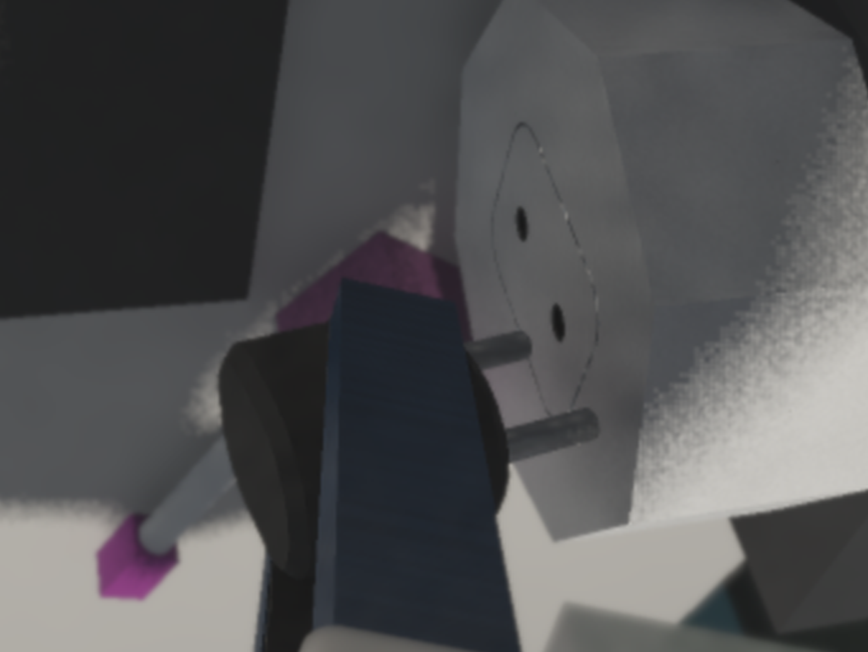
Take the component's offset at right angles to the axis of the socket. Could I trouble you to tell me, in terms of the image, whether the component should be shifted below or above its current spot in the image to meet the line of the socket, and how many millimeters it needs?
Above, 16.1 mm
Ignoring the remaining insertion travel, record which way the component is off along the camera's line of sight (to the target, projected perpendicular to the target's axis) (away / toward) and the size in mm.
Toward, 12.2 mm
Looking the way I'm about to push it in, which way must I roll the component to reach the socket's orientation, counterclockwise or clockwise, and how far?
Clockwise, 20°.
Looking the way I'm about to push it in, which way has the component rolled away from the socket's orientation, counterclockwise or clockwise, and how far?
Counterclockwise, 20°.
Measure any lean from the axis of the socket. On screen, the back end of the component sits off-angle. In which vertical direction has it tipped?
Down
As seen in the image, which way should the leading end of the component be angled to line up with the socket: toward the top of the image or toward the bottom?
bottom
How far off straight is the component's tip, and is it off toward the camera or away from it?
7°, away from the camera
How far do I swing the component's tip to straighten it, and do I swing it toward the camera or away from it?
7°, toward the camera
